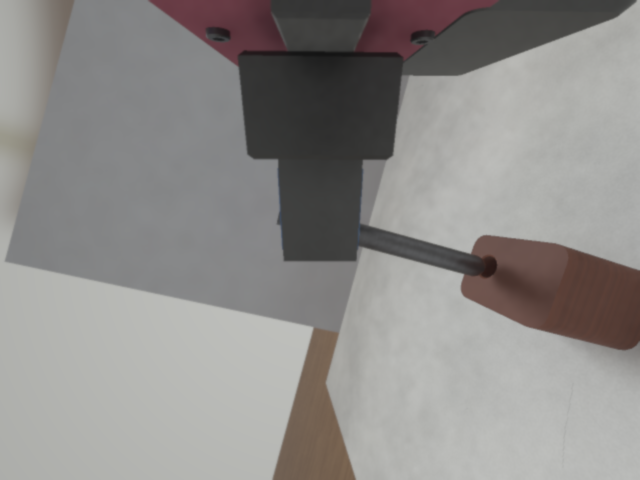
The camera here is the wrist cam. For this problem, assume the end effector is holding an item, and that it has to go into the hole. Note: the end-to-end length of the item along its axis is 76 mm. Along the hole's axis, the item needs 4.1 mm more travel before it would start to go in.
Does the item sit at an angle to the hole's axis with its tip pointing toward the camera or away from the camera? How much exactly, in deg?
Toward, 3°
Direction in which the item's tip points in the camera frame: [0.96, 0.25, 0.12]
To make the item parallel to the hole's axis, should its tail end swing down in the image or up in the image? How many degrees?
Up, 1°
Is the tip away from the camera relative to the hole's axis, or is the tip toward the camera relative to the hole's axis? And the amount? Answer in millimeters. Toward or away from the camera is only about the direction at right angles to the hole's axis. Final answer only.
Toward, 2.8 mm
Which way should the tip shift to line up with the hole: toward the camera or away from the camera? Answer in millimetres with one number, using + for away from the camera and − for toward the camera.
+2.8
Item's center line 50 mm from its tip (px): (354, 233)
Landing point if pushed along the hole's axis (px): (491, 270)
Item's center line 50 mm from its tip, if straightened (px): (356, 232)
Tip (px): (482, 268)
